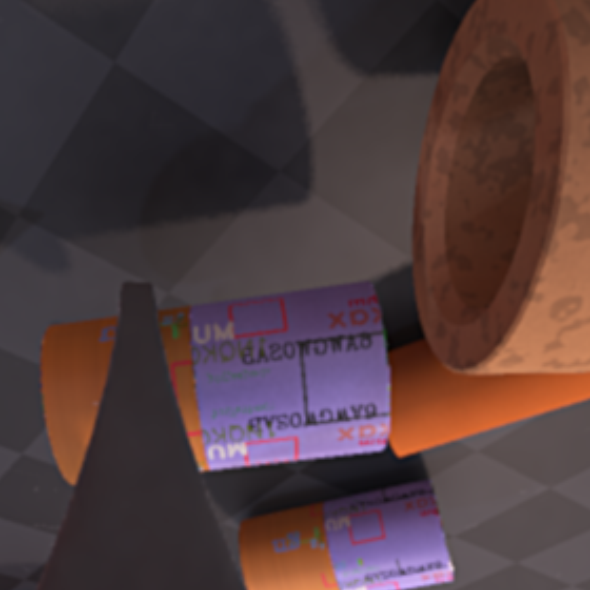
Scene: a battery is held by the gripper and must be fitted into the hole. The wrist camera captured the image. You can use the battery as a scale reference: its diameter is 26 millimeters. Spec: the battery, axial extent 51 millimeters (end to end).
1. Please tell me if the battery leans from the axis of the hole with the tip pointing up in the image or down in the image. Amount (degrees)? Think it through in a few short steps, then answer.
Tip at (375, 366)
50 mm back along its center line: (62, 406)
If it were straight, that would be at (52, 370)
The difference has a component of 39.9 px down in the image
At about 6.34 px/mm, that's 39.9 / 6.34 = 6.3 mm
Its rear end leans asin(6.3 / 50) = 7° that way, so its tip points up in the image
So: Up, 7°
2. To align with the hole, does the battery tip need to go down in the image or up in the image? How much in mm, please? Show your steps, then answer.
Tip at (375, 366), hole at (470, 189)
Gap along the axis ≈ 3.8 mm
Pushed straight in, it lands at (400, 366)
Its miss has a component of 173.4 px down in the image
Scale that way ≈ 7.6 px/mm
Offset = 173.4 / 7.6 = 22.8 mm
So: Up, 22.8 mm
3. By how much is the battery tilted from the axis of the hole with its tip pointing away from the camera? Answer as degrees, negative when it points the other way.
-7
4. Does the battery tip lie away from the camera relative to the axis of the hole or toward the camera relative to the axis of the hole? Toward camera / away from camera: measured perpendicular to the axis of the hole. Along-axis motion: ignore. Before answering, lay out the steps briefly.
Tip at (375, 366), hole at (470, 189)
Gap along the axis ≈ 3.8 mm
Pushed straight in, it lands at (400, 366)
Its miss has a component of 56.2 px away from the camera
Scale that way ≈ 2.51 px/mm
Offset = 56.2 / 2.51 = 22.4 mm
So: Away
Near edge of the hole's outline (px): (524, 172)
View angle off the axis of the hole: 69°
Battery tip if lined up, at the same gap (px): (439, 190)
